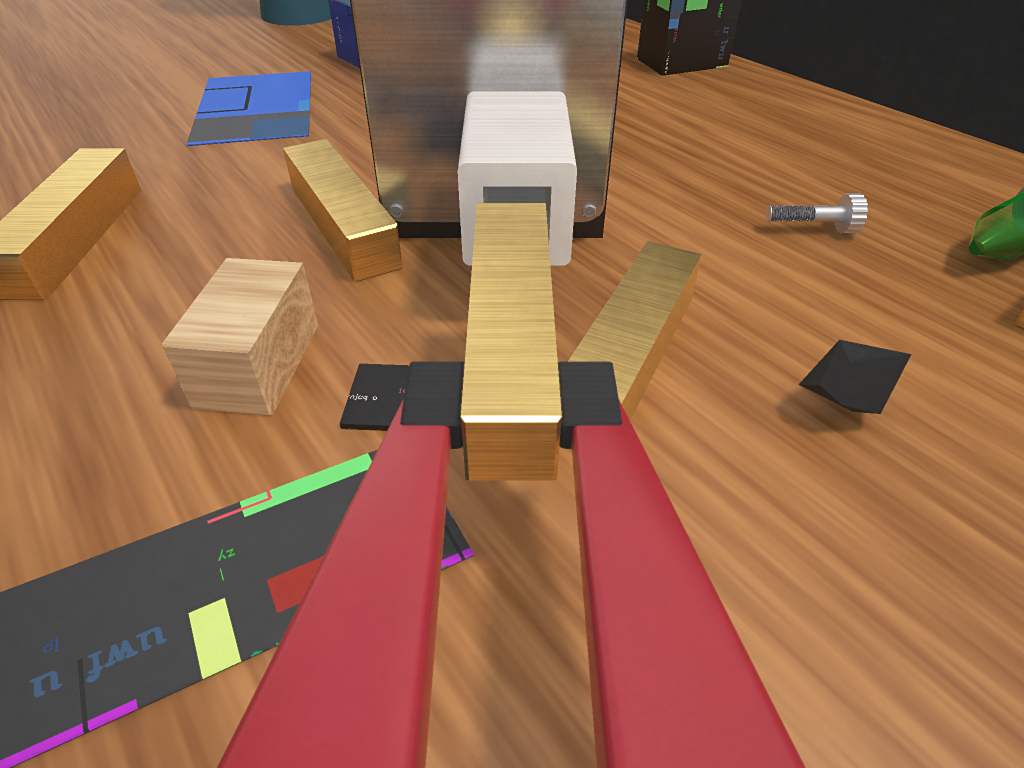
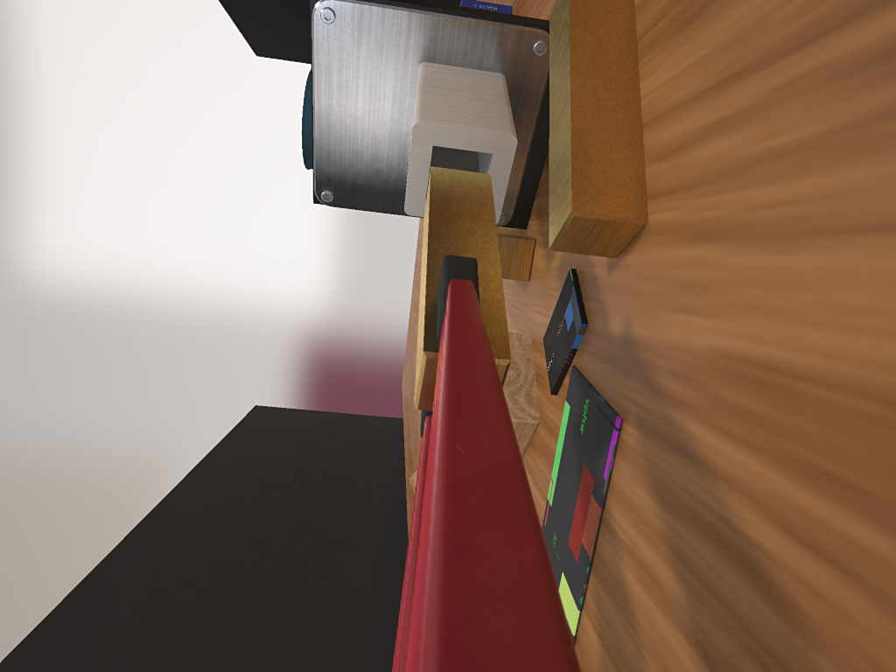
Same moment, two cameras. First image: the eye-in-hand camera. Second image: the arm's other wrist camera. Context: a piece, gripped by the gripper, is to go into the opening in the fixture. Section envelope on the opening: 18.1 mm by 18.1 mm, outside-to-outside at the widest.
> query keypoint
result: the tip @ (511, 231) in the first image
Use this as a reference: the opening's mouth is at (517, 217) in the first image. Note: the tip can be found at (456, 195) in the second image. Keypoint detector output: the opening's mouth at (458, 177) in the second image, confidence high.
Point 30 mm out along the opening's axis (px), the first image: (517, 280)
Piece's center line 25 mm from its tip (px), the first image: (511, 286)
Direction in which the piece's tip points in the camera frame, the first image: [0.00, -0.69, 0.73]
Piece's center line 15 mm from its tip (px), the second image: (457, 223)
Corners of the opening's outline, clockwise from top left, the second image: (432, 145), (493, 153), (482, 206), (425, 199)
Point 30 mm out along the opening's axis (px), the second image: (459, 231)
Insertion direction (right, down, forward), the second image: [0.00, -0.69, 0.73]
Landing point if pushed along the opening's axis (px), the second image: (456, 181)
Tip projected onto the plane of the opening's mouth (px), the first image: (511, 215)

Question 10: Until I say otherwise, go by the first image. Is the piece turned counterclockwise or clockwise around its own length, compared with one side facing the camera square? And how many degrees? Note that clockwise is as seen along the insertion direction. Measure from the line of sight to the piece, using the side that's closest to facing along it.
0 deg

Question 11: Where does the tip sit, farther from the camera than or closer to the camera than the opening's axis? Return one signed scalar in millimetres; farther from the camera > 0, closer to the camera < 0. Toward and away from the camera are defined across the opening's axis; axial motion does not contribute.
0

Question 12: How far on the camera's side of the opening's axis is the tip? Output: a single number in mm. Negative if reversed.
0
